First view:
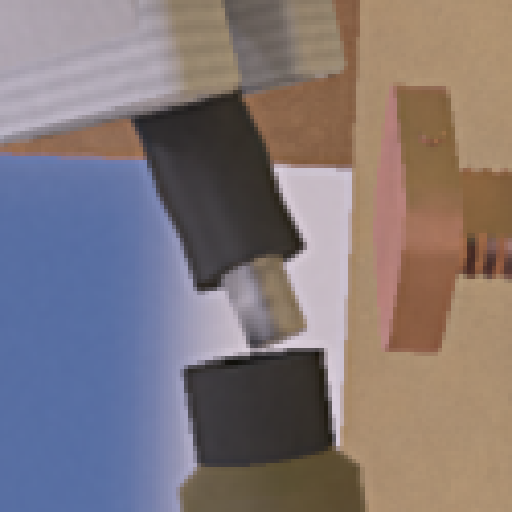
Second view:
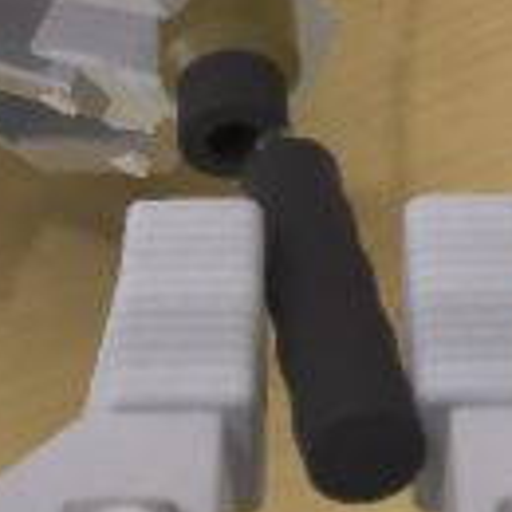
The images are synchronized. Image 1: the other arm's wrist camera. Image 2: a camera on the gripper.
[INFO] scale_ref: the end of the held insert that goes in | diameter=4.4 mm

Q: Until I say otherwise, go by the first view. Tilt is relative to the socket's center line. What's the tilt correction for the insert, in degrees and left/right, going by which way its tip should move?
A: 14° left
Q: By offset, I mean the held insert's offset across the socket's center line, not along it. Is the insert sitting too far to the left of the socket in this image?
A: No
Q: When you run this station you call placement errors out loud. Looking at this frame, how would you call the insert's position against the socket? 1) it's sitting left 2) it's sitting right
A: 2
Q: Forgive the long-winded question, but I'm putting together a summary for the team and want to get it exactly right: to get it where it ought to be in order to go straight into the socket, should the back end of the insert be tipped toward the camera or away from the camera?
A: Toward
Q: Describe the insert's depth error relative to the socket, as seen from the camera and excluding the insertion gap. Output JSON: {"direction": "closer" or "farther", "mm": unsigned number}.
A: {"direction": "farther", "mm": 3.4}
